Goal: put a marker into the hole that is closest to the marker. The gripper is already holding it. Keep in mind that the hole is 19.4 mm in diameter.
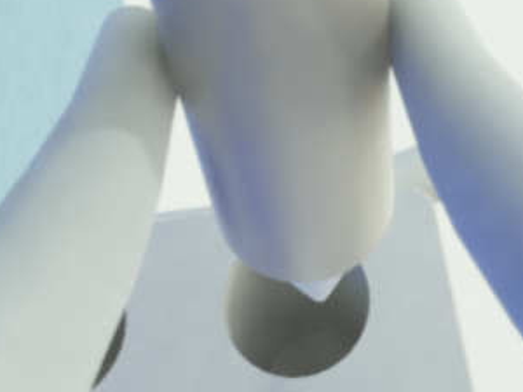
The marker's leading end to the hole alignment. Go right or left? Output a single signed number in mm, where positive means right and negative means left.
-3.1
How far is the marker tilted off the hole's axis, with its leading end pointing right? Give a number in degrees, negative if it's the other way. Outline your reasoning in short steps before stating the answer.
Leading end at (319, 293)
50 mm back along its center line: (281, 62)
If it were straight, that would be at (259, 66)
The difference has a component of 22.3 px right
At about 11.41 px/mm, that's 22.3 / 11.41 = 2.0 mm
Its back end leans asin(2.0 / 50) = 2° that way, so its leading end points left
Final answer: -2
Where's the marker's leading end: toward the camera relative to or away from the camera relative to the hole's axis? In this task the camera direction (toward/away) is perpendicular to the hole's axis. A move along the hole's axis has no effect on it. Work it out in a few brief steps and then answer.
Leading end at (319, 293), hole at (295, 298)
Gap along the axis ≈ 7.6 mm
Pushed straight in, it lands at (325, 317)
Its miss has a component of 27.3 px toward the camera
Scale that way ≈ 7.84 px/mm
Offset = 27.3 / 7.84 = 3.5 mm
Final answer: Toward
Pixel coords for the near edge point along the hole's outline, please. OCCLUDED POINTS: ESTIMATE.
(316, 374)
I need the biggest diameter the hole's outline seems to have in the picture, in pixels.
152
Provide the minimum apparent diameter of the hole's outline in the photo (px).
147
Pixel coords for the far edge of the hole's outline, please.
(276, 230)
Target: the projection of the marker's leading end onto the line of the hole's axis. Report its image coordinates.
(287, 274)
